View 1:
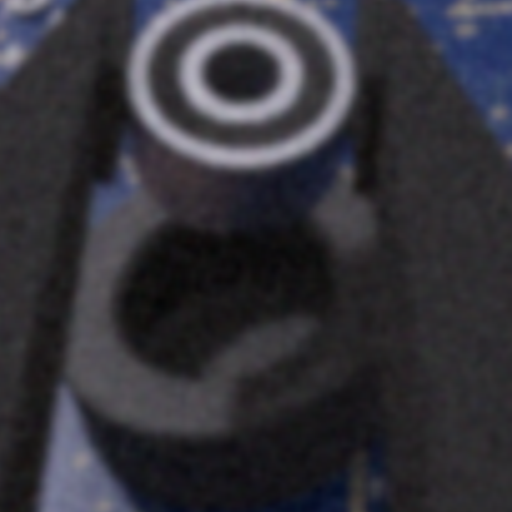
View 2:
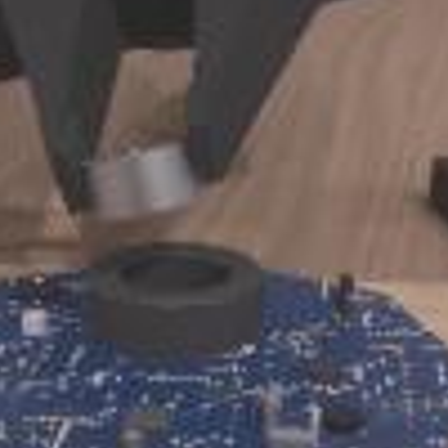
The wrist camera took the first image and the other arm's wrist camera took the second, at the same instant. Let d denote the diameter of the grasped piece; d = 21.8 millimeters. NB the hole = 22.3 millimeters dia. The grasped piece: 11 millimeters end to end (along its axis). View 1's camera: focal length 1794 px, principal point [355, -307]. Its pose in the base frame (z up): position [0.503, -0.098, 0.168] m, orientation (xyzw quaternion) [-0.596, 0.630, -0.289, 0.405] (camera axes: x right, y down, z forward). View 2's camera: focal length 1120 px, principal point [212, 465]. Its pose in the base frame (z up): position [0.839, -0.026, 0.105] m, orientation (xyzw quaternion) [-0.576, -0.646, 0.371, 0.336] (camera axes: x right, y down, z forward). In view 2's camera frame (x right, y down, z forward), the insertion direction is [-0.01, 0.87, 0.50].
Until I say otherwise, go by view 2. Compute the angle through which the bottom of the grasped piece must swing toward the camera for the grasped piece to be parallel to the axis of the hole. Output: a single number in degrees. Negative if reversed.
-10
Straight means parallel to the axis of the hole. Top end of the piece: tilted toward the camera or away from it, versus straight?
Away
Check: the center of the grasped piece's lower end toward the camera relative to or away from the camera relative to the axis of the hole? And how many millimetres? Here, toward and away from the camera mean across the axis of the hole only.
Toward, 4.4 mm
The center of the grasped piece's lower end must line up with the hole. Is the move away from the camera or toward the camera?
Away
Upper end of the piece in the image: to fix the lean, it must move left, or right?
right
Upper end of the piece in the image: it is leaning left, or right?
left
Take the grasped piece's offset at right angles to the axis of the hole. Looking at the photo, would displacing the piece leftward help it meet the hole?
No
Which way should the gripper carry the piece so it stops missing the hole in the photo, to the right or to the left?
It should carry it to the right.
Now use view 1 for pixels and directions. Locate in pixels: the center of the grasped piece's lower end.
[237, 140]
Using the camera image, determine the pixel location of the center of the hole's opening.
[225, 282]
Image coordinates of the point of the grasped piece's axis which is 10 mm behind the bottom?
[241, 76]
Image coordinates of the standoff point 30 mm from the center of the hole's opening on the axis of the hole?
[160, 65]
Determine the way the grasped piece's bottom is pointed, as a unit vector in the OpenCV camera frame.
[-0.08, 0.78, 0.62]
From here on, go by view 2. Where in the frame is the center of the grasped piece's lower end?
[150, 205]
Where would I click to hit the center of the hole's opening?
[174, 270]
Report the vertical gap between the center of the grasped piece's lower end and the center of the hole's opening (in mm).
14.6 mm
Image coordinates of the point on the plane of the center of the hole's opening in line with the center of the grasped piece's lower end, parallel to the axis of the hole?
[151, 278]
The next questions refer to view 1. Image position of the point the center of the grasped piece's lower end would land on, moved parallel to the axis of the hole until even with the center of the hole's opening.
[265, 241]
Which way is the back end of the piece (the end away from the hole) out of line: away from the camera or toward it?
Toward it
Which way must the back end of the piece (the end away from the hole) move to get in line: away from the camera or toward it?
Away from the camera
